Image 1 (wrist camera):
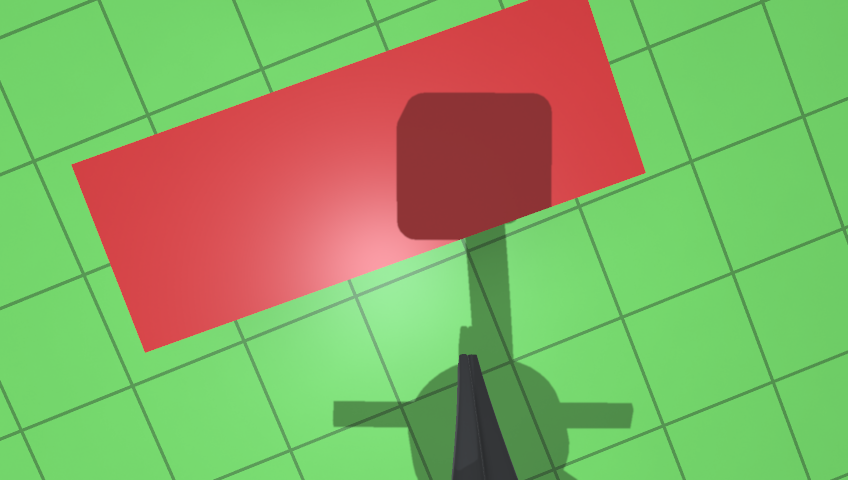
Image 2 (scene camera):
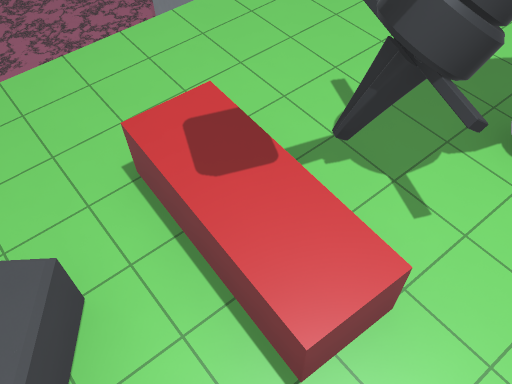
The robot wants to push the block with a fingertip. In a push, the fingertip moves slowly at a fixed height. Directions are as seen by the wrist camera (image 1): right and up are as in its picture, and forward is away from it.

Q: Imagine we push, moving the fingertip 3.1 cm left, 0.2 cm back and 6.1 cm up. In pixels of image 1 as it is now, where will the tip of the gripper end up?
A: [379, 190]

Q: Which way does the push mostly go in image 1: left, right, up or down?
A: up

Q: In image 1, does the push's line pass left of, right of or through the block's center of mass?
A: Through it

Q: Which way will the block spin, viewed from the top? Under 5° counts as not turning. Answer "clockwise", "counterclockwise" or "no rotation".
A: no rotation

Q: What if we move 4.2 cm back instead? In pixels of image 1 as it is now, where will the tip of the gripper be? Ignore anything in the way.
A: [488, 424]

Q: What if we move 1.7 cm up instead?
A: [466, 315]

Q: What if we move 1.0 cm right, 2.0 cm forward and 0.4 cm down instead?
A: [484, 353]
